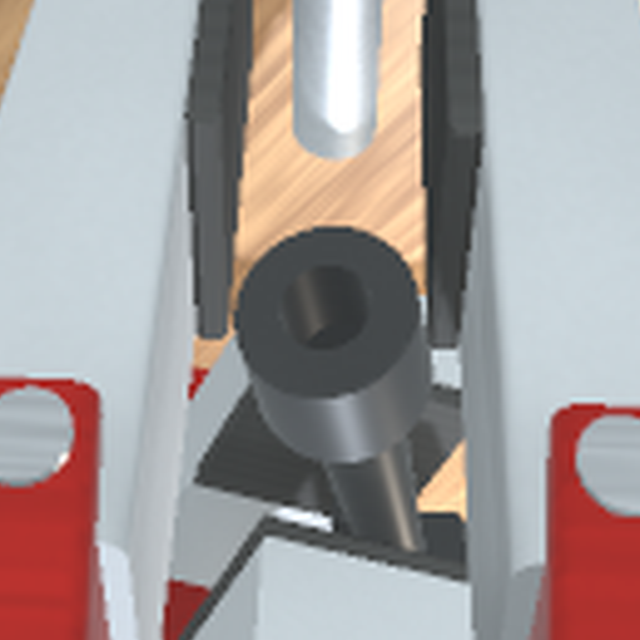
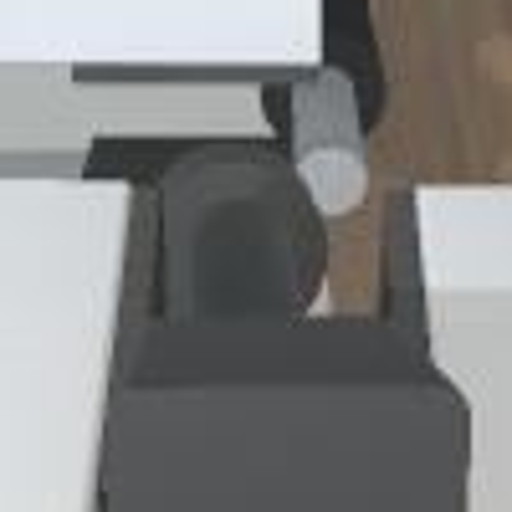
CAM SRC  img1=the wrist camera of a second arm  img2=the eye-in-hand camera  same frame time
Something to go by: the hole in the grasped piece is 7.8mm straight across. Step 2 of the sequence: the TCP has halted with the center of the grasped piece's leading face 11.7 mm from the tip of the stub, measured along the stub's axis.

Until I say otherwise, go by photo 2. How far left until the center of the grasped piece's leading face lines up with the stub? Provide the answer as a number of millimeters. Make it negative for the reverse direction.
-9.6
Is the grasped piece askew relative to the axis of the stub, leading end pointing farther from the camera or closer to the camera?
Farther
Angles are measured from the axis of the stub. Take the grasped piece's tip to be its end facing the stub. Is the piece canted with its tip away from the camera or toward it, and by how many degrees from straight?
Tip away from the camera, 10°
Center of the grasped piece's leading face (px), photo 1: [325, 306]
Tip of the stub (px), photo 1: [334, 126]
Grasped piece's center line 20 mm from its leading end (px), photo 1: [358, 423]
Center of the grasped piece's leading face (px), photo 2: [232, 225]
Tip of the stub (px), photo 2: [330, 181]
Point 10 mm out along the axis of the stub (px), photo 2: [334, 218]
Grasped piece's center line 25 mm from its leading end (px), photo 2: [244, 295]
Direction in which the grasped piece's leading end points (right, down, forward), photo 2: [-0.02, -0.07, 1.00]
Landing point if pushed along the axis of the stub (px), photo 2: [235, 181]
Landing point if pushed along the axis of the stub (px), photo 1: [328, 218]
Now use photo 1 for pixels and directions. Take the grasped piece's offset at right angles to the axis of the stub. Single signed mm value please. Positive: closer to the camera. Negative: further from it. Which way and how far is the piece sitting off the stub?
9.6
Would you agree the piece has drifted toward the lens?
Yes
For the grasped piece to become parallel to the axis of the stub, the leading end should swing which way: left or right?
Right
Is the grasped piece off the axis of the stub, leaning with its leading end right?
No
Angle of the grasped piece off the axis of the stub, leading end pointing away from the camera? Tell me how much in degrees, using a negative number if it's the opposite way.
-4
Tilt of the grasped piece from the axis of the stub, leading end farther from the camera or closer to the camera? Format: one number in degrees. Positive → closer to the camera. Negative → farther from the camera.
+4
